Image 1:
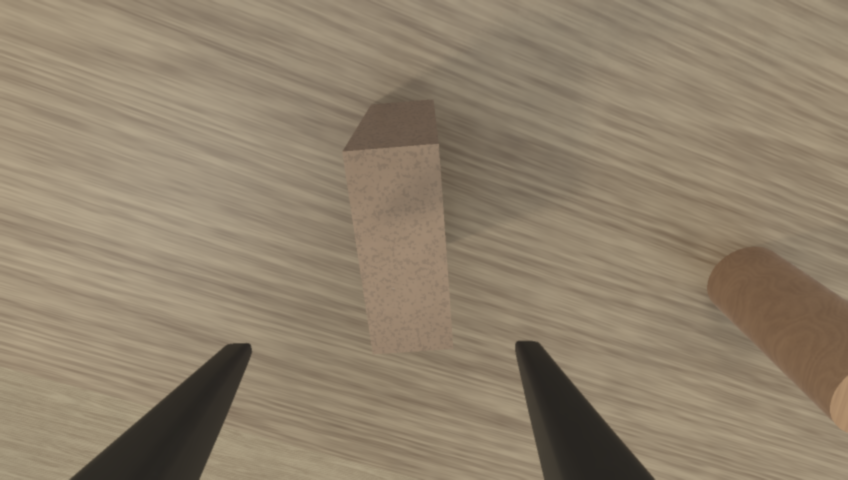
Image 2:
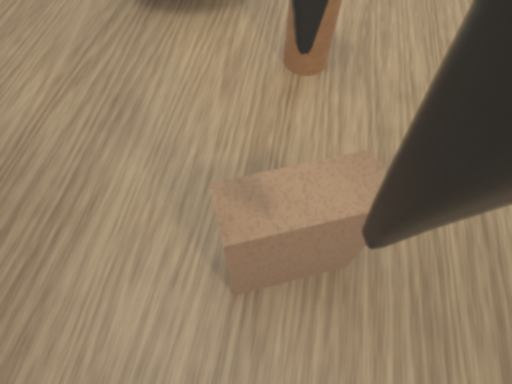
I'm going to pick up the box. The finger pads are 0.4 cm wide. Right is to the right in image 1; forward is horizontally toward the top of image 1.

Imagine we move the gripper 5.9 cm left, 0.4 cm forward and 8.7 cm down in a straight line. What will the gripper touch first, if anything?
The box
